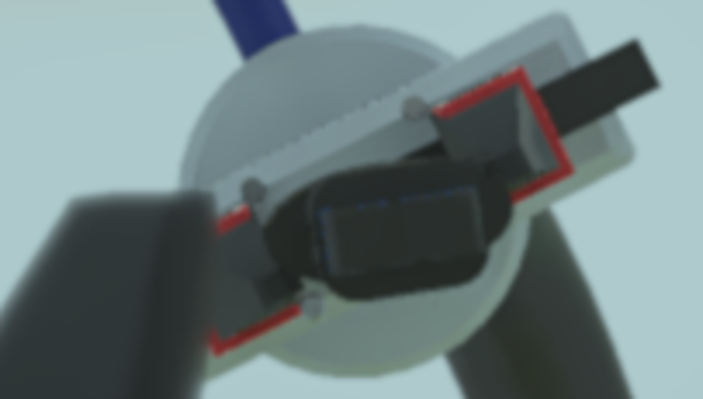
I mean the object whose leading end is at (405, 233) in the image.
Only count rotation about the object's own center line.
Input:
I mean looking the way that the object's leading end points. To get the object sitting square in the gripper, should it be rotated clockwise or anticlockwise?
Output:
Clockwise
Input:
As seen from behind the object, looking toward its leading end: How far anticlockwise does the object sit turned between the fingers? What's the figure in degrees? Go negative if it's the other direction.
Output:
18.2
